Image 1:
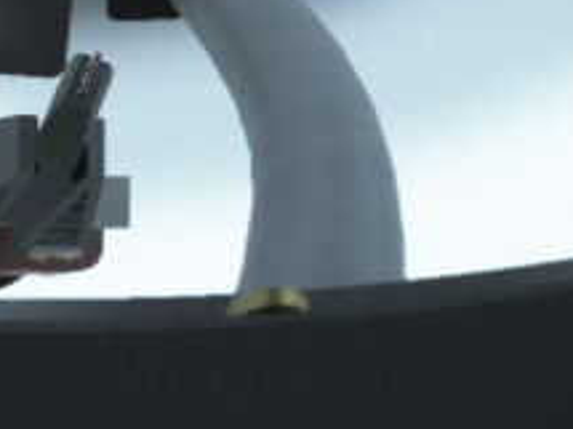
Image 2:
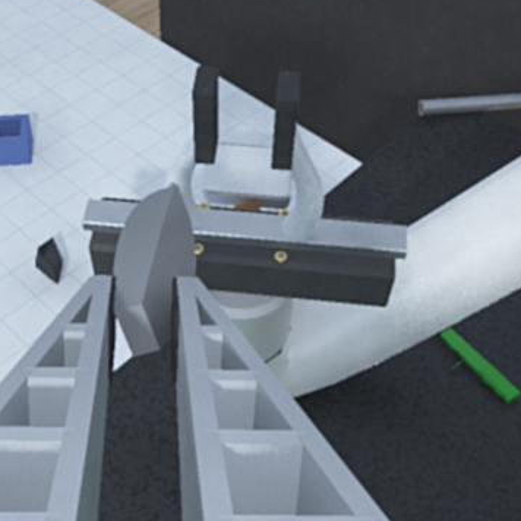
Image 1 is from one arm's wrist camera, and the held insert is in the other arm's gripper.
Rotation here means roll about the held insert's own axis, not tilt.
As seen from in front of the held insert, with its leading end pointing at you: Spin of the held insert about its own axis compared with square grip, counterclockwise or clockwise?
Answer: Clockwise
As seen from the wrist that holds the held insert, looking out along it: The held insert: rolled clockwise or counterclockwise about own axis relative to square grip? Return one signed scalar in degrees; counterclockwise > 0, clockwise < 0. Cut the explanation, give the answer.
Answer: 21
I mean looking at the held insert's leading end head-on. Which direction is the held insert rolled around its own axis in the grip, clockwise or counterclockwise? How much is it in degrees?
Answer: 21° clockwise
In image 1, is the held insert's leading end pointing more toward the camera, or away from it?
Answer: Toward
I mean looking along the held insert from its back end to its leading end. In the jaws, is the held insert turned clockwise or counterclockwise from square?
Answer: Counterclockwise
